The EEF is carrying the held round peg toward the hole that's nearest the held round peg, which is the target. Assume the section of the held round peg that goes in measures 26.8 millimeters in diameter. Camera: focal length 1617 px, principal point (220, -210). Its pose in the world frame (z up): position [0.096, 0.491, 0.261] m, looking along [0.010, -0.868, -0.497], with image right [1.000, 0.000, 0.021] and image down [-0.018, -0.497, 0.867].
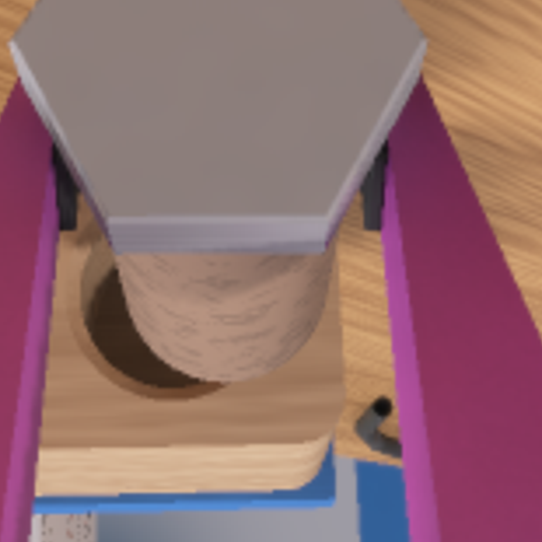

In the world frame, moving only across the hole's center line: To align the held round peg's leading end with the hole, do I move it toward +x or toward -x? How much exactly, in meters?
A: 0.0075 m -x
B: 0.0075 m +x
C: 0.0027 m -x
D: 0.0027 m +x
A

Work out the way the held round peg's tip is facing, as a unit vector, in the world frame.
[0.01, -1.00, 0.01]

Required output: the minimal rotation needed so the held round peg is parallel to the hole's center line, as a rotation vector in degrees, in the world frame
[0, 0, -1]

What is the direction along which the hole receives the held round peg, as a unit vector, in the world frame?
[0.00, -1.00, 0.00]

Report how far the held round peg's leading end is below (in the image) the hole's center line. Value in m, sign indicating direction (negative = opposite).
+0.0033

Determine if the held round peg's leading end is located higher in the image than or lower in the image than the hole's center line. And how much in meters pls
lower, 0.0033 m

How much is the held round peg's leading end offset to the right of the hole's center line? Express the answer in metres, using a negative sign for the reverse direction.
+0.0076

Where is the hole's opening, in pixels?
(173, 286)

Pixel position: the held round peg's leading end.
(226, 279)

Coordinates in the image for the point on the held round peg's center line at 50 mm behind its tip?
(222, 164)

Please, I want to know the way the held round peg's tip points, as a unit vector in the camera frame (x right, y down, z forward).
[0.01, 0.50, 0.86]

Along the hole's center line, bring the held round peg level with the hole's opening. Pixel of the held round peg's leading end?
(225, 310)

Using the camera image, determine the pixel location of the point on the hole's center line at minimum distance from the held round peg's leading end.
(169, 253)
